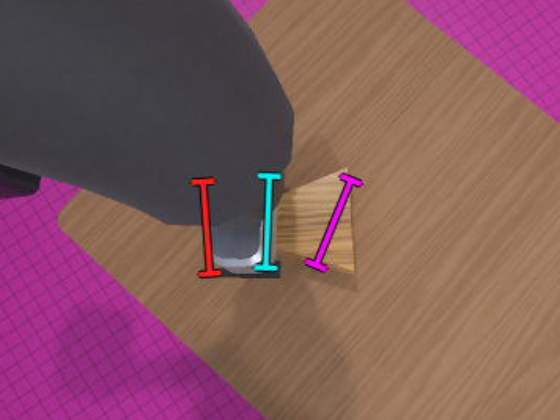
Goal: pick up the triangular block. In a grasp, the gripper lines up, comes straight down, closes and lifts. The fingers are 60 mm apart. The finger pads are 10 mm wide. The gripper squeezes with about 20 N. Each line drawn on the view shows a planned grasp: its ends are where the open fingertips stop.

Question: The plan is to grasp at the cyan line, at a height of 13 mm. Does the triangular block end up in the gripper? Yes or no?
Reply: Yes
